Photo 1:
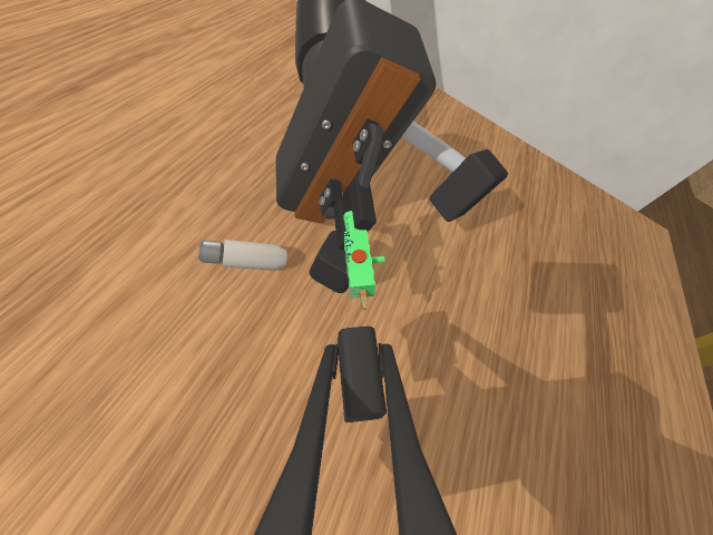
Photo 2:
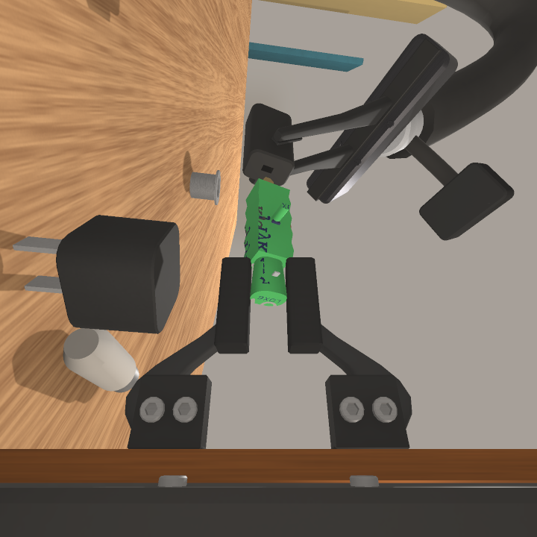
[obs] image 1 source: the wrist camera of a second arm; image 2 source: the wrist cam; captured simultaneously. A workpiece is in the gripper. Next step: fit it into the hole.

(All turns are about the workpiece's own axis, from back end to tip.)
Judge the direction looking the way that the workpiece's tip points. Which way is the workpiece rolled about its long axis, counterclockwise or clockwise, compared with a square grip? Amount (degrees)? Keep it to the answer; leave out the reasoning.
26° clockwise
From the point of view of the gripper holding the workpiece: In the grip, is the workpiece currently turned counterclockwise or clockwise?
Clockwise
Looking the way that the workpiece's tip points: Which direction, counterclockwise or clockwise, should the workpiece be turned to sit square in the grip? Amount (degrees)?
26° counterclockwise
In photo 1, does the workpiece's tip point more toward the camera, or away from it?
Toward
